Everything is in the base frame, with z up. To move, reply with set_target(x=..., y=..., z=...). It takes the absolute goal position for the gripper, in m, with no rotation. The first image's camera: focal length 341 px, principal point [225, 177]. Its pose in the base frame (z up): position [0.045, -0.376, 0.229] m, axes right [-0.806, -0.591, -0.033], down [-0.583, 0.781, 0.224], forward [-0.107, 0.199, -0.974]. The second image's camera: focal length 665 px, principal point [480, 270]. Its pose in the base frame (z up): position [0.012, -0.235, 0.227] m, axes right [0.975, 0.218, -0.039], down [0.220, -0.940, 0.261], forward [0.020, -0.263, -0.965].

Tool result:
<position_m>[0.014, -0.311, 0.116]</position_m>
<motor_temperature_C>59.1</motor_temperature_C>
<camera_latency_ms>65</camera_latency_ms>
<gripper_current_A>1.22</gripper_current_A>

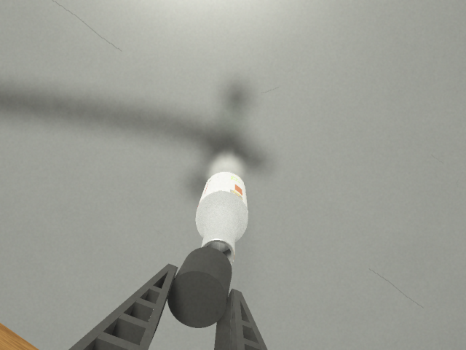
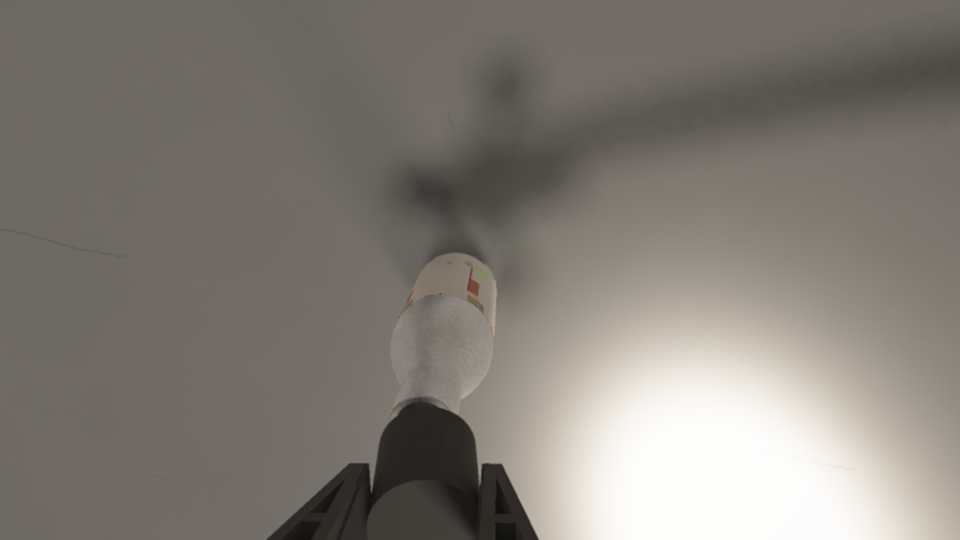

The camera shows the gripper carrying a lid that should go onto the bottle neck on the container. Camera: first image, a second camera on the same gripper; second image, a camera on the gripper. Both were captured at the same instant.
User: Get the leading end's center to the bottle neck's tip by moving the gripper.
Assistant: set_target(x=0.012, y=-0.314, z=0.103)

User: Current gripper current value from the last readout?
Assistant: 1.22 A
